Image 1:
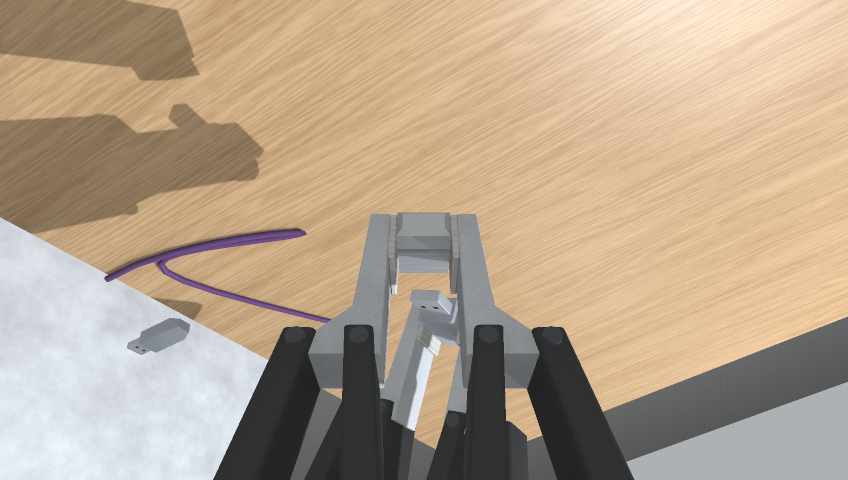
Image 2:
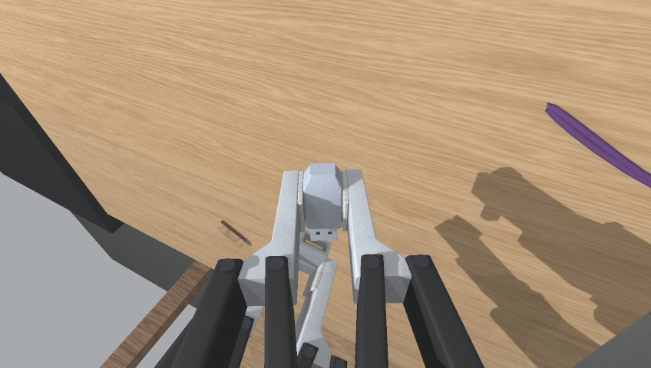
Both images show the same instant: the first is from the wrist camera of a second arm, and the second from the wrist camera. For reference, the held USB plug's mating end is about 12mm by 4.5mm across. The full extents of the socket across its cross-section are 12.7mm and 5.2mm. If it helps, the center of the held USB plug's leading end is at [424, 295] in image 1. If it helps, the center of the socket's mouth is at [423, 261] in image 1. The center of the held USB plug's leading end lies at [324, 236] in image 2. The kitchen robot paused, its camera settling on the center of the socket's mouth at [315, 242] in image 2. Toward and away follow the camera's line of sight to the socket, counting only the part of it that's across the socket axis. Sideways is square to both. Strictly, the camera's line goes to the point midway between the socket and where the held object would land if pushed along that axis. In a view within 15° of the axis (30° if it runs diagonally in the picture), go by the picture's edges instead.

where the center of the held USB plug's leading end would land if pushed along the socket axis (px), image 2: [311, 251]
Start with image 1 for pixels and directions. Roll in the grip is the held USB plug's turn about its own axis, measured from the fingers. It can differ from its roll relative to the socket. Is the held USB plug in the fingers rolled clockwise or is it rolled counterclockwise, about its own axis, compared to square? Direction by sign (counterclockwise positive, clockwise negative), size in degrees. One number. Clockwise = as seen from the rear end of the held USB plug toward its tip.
0
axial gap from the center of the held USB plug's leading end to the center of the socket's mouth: 14 mm
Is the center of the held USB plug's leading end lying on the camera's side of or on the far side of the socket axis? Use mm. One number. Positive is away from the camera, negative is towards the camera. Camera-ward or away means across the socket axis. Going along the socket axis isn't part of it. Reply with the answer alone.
-5
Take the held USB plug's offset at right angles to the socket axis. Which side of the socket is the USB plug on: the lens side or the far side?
the lens side
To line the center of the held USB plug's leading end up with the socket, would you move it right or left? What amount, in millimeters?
0 mm
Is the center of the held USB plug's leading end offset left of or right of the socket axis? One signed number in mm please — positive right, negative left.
0
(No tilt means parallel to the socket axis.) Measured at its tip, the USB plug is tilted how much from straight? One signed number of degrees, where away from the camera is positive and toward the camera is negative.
+2°
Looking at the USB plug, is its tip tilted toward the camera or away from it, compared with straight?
away
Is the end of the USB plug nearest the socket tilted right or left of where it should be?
left
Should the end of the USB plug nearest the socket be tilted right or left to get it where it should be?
right
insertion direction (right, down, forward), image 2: [-0.41, 0.59, 0.69]
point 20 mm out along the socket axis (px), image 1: [423, 289]
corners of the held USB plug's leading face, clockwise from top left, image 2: [310, 233], [336, 232], [337, 240], [310, 241]
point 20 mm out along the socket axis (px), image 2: [332, 221]
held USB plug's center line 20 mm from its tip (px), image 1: [445, 317]
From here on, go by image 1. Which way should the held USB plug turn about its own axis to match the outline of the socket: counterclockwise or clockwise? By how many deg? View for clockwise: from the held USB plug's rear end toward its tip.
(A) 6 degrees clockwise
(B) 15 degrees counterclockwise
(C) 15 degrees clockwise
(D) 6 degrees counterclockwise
C
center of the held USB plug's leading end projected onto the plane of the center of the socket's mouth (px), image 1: [424, 275]
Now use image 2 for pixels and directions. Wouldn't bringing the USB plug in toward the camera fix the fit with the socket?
No
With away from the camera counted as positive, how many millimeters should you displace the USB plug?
5 mm
